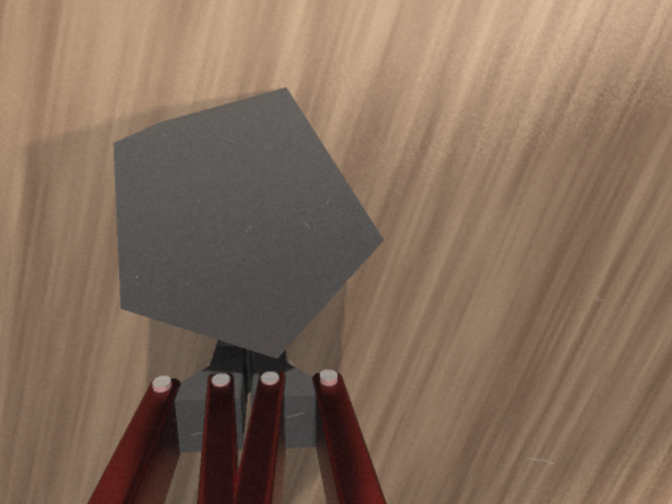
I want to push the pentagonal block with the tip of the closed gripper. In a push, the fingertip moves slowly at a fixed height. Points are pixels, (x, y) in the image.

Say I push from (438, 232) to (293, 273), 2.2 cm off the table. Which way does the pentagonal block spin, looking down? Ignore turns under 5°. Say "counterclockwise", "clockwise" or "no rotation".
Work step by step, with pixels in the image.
In the image, it goes mostly left.
The center of mass is at (244, 208).
The push's line passes below the center of mass.
Pushing left, below the center of mass, turns it clockwise.
Answer: clockwise
